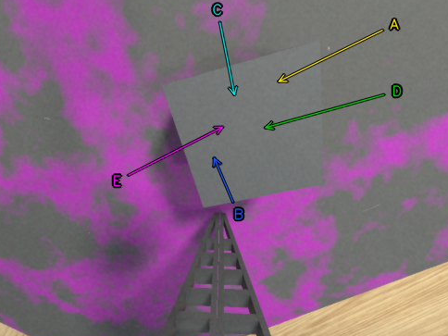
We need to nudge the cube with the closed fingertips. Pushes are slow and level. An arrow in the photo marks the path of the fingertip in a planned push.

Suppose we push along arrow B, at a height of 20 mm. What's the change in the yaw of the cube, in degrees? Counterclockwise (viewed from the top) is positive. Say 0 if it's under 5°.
-19
